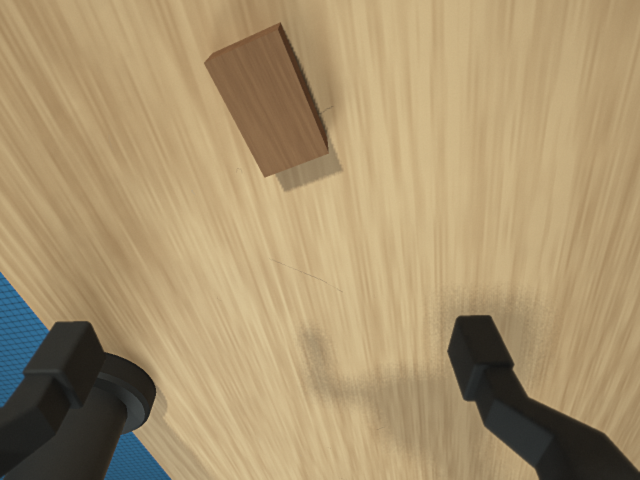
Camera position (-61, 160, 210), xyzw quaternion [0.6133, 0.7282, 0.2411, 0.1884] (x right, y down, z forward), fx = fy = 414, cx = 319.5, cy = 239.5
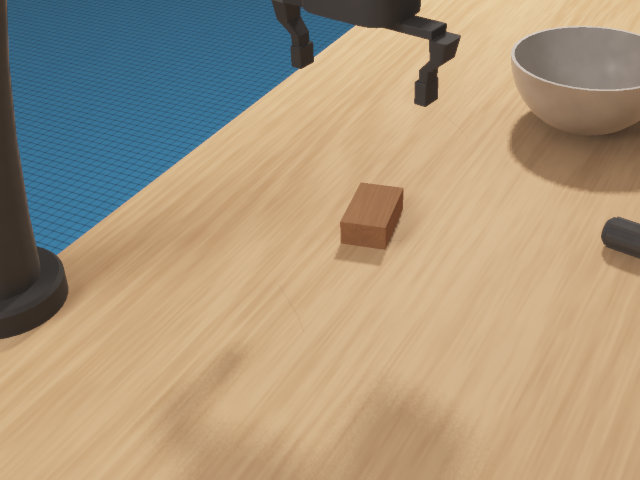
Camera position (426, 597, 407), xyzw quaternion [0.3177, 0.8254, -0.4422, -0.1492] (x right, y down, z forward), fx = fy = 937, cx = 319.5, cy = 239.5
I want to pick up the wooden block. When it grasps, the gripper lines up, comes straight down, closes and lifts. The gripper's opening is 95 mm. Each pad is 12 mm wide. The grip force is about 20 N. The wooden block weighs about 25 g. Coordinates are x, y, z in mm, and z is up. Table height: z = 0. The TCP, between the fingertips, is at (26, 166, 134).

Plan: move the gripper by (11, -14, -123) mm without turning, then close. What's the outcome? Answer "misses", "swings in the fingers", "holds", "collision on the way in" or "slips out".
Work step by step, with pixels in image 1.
Open fingertips: (171, 167) and (353, 166)
Their height above the table: 11 mm
Way in: clear.
The fingers overlap it by 9 mm from their tips.
They meet a corner or a slope.
That's too steep for friction to hold.
Answer: slips out
